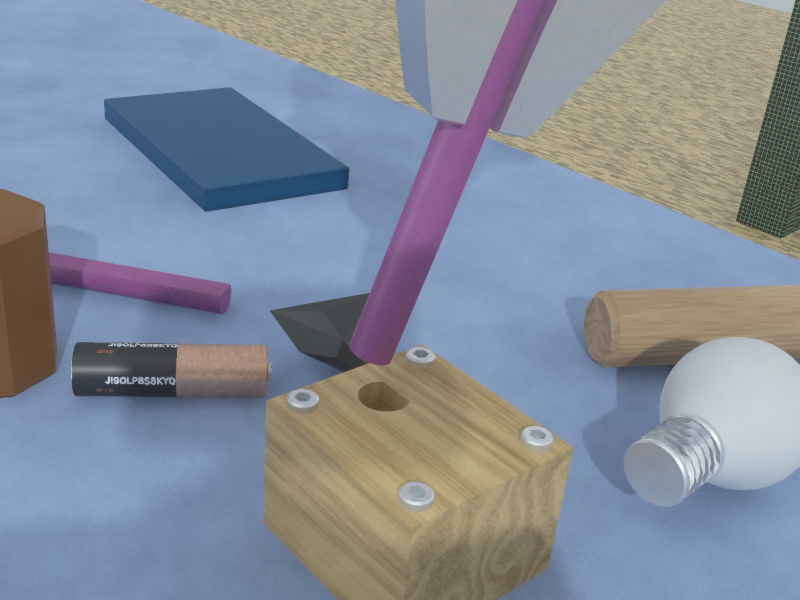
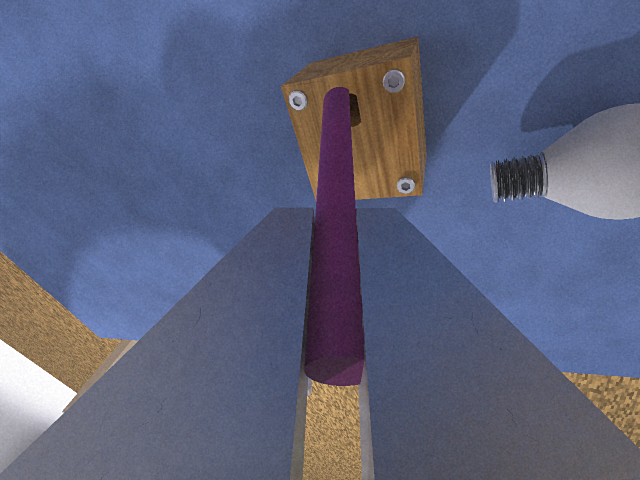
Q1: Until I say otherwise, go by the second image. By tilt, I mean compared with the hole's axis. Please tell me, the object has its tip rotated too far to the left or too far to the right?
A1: Too far to the left.
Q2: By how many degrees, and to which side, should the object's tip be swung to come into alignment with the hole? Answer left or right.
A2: 14.3 degrees, right
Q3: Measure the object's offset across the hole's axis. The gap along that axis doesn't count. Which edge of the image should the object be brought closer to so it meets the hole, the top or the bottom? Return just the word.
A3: bottom
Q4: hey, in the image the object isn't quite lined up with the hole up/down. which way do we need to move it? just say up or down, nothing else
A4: down
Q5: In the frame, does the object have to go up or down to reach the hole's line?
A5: It has to go down in the frame.
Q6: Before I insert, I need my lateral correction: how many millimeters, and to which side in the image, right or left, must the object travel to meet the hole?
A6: 2 mm, right
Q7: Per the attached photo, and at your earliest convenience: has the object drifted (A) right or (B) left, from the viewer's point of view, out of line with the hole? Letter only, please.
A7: B
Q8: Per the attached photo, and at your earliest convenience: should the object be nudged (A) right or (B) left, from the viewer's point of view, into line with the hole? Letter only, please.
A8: A
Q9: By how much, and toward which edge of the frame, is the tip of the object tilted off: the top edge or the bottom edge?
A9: 5.1° toward the top edge
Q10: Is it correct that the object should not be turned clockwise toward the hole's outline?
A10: Yes
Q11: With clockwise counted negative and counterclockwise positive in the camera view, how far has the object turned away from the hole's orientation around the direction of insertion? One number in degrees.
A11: -14.7°
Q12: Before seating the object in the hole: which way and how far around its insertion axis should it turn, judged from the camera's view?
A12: counterclockwise 14.7°
